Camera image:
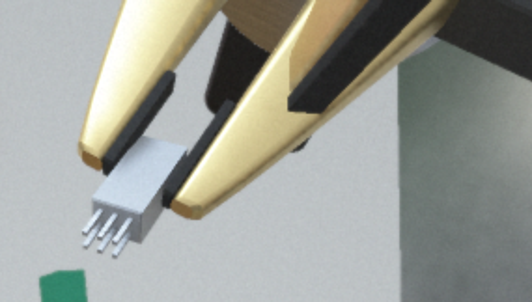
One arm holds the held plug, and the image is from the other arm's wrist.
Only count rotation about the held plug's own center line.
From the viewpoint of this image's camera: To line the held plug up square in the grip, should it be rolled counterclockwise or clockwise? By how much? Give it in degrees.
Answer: 11° clockwise
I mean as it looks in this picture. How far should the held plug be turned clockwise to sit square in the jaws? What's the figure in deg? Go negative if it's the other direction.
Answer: 11
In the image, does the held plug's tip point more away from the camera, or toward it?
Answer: toward
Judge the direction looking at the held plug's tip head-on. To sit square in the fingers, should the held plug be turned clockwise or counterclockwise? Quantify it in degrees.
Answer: 11° clockwise
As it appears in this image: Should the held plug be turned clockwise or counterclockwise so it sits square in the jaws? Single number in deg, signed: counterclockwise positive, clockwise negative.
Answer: -11
